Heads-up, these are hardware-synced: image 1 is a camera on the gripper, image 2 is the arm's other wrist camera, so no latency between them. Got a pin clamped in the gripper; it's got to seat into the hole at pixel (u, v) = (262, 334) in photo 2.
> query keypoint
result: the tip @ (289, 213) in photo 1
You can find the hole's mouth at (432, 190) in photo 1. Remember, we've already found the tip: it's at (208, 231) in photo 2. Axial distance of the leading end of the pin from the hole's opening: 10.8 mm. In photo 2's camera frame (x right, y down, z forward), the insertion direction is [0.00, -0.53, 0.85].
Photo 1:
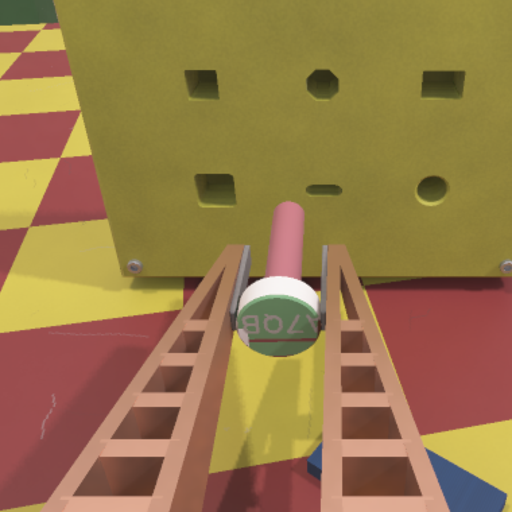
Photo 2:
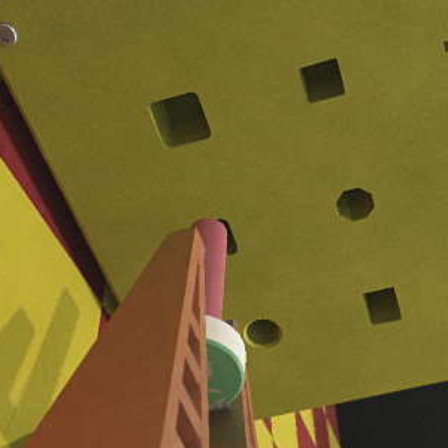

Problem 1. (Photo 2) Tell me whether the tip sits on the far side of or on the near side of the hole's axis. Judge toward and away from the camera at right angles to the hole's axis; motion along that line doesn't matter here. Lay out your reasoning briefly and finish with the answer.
Photo 2: tip at (208, 231), hole at (262, 334)
Photo 1: tip at (289, 213), hole at (432, 190)
Let g be the gap along the axis, d the offset away from photo 2's camera, and s the offset to the right in photo 2
s ≈ -13.6 mm
In photo 2 it looks -20.8 mm out along the axis: 0.65 g + 0.76 d + 0.04 s = -20.8
In photo 1 it looks -36.5 mm across the axis (right is positive): 0.78 d + 0.62 s = -36.5
Solving: g = 10.9 mm, d = -36.0 mm
So: Near side

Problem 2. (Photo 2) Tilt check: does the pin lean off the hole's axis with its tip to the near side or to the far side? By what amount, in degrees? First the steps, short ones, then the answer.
If it were straight, the pin would be seen about 33° from end-on
It's seen about 34° from end-on
Its back end leans 34 - 33 = 1° to the far side, so its tip points to the near side
So: Near side, 1 degree

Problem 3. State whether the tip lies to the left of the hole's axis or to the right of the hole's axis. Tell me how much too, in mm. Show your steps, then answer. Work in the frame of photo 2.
Tip at (208, 231), hole at (262, 334)
Gap along the axis ≈ 10.8 mm
Pushed straight in, it lands at (211, 205)
Its miss has a component of 58.4 px left
Scale that way ≈ 4.29 px/mm
Offset = 58.4 / 4.29 = 13.6 mm
So: Left, 13.6 mm
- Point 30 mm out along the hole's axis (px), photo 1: (450, 257)
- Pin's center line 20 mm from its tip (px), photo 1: (284, 260)
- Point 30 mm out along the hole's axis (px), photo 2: (261, 427)
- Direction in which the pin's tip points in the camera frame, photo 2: [-0.01, -0.54, 0.84]
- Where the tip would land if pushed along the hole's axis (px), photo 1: (291, 191)

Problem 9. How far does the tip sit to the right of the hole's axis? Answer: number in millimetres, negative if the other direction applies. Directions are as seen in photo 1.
-38.2

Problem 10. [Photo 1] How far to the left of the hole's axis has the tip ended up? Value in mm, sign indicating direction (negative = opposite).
38.2
